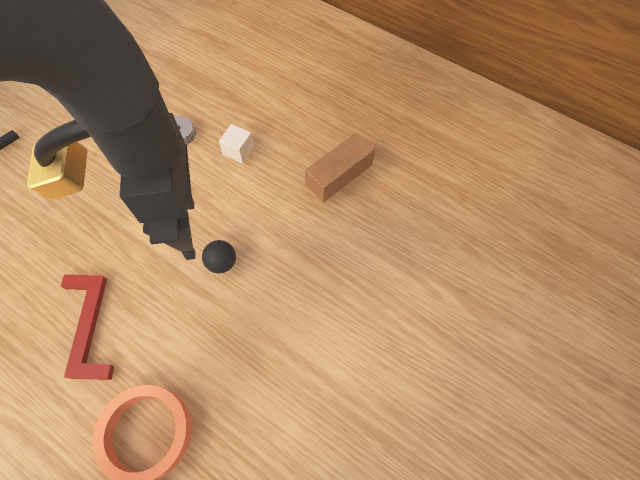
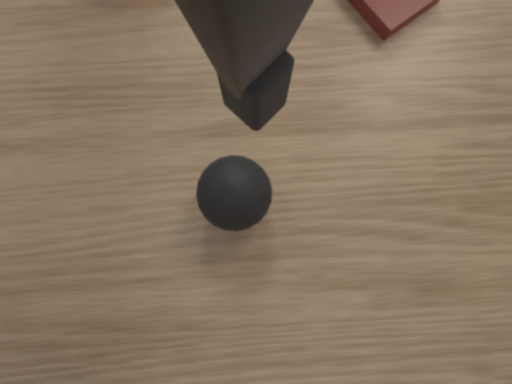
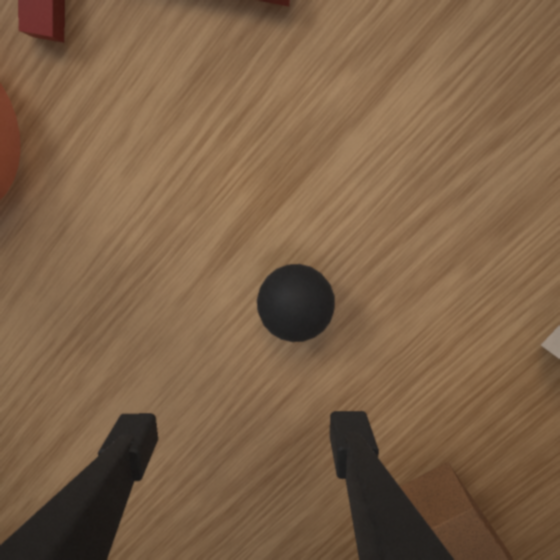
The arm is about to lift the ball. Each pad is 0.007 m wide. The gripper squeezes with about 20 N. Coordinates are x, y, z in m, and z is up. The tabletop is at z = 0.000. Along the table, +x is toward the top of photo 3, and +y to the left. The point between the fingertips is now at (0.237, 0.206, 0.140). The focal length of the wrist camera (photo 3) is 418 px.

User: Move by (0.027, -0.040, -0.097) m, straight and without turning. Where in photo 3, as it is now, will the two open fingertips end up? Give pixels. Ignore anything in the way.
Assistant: (292, 250) and (391, 249)

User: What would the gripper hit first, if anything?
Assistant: Nothing

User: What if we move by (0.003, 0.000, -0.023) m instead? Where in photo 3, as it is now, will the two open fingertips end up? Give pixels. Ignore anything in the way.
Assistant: (176, 373) and (321, 372)

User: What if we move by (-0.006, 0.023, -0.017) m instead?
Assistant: (100, 410) and (249, 409)

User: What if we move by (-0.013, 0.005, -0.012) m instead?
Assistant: (157, 437) and (308, 436)

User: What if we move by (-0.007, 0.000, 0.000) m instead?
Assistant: (159, 447) and (328, 445)

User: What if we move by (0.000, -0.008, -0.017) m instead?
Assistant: (197, 391) and (347, 389)

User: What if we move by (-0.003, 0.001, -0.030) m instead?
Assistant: (180, 379) and (316, 377)

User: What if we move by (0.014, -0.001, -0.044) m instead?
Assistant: (190, 319) and (319, 317)

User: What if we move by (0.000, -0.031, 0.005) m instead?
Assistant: (270, 439) and (450, 437)
